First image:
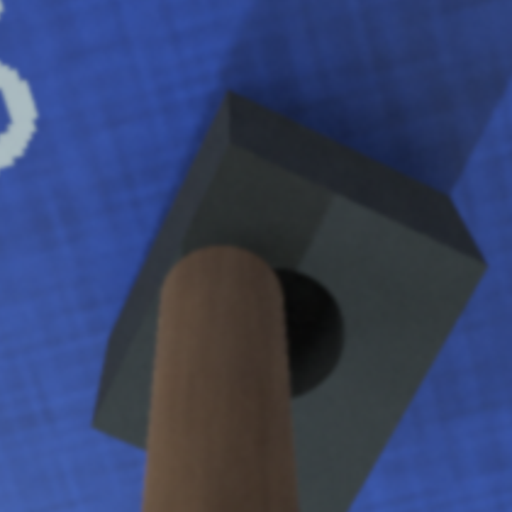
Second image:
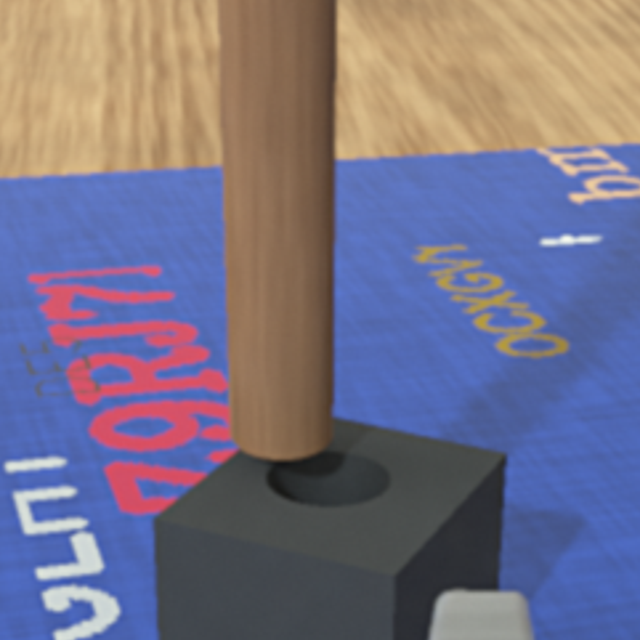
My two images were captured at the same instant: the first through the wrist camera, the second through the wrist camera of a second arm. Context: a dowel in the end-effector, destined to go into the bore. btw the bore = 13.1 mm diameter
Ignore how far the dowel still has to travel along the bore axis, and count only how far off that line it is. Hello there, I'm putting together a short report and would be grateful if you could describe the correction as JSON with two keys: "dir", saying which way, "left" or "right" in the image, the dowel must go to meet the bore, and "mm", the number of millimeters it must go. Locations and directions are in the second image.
{"dir": "right", "mm": 4.9}
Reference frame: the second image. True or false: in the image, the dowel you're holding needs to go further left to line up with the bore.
False
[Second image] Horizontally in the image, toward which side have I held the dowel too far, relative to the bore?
The left.
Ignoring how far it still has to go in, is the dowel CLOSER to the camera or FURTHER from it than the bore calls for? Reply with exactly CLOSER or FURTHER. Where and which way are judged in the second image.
FURTHER
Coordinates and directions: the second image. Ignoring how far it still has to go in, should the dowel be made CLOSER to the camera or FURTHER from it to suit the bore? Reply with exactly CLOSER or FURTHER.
CLOSER
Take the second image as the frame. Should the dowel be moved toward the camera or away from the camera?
toward the camera
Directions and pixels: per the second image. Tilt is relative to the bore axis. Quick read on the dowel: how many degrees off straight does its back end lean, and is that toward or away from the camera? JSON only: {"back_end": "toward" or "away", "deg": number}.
{"back_end": "toward", "deg": 6}
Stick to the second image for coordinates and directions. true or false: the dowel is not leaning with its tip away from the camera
false
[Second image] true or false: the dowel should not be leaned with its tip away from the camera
true
